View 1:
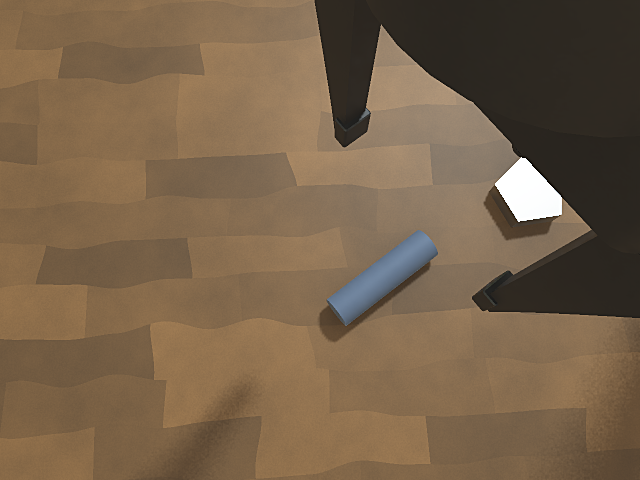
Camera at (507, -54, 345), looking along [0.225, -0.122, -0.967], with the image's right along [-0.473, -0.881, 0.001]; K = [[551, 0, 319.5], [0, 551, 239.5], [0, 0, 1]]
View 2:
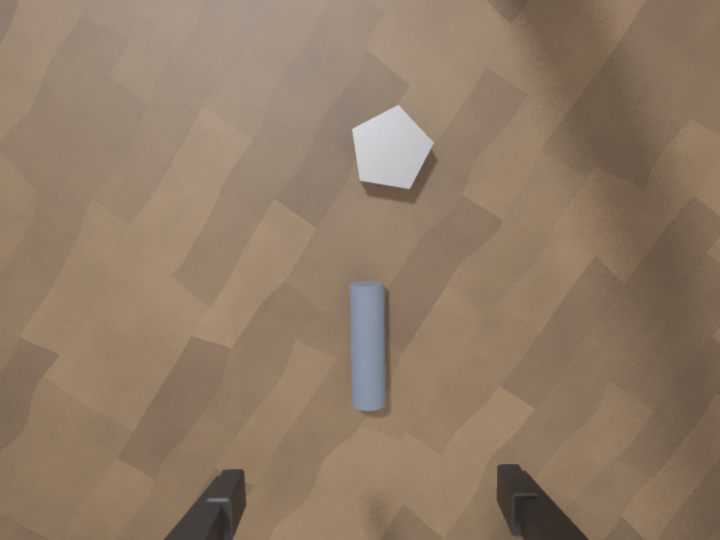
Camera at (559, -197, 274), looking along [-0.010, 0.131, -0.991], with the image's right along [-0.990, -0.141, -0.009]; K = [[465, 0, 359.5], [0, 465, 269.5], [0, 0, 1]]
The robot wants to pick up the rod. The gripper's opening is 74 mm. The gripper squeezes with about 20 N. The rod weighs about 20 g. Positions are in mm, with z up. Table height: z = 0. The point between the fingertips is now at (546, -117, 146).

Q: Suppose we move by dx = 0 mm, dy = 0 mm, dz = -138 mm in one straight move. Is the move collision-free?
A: Yes

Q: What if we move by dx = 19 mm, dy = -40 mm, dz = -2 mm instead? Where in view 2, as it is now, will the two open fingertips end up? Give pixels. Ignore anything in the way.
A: (197, 347) and (454, 341)

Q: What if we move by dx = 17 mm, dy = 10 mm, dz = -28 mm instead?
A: (216, 460) and (423, 456)

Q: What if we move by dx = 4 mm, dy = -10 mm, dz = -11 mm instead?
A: (246, 436) and (480, 431)

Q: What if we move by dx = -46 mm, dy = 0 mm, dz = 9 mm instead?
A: (402, 530) and (671, 526)

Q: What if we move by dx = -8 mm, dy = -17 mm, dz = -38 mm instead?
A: (297, 388) and (496, 384)

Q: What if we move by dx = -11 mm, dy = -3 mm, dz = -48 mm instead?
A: (303, 413) and (489, 409)

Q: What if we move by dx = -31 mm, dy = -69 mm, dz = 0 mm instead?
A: (384, 274) and (653, 267)

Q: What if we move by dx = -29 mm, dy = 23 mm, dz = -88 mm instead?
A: (344, 431) and (495, 428)
